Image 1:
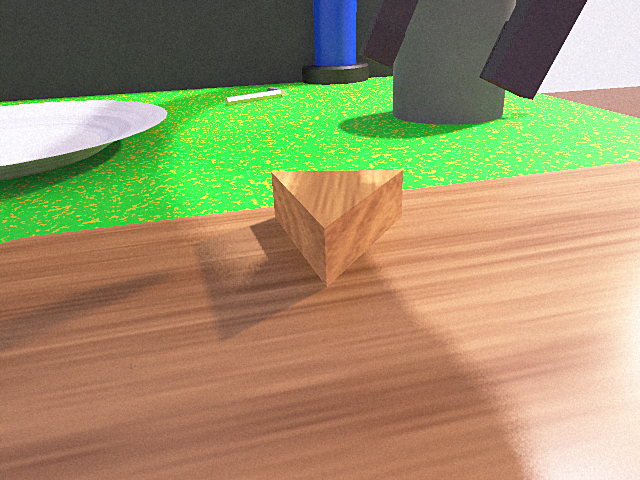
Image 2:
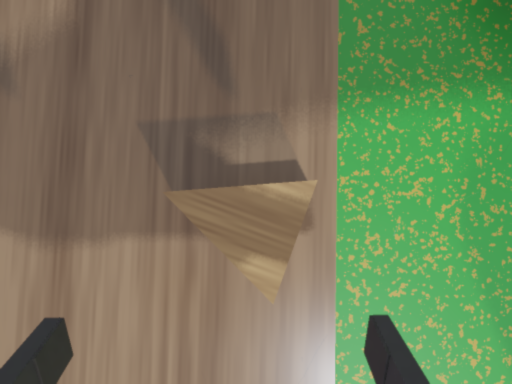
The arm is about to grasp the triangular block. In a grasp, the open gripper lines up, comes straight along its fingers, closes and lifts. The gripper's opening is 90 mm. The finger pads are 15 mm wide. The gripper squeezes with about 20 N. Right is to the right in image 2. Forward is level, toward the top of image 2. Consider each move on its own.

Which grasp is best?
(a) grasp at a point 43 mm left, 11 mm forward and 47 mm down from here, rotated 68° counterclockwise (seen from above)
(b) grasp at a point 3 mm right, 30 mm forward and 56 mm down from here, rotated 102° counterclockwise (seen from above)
(b)

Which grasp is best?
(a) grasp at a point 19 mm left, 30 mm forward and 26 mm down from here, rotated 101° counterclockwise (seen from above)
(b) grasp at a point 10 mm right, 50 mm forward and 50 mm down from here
(b)

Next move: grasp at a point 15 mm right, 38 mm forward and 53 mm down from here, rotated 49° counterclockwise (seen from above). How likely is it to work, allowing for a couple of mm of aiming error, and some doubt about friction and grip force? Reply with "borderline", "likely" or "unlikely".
likely

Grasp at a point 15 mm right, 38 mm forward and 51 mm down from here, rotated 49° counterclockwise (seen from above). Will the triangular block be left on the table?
No.
